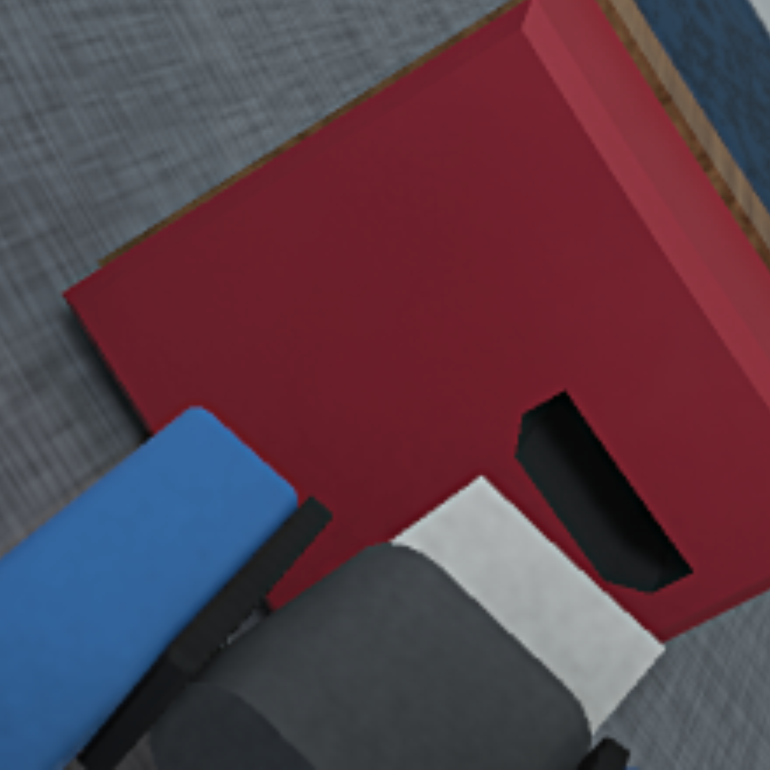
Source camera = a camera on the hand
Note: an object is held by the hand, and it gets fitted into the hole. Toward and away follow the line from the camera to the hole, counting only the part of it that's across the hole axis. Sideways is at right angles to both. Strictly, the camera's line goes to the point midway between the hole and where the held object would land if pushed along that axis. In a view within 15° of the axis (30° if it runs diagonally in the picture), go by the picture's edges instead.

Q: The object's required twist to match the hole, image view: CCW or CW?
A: CW
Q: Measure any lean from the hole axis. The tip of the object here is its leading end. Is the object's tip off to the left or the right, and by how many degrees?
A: The right, 10°
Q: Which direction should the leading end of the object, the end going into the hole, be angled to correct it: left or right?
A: left
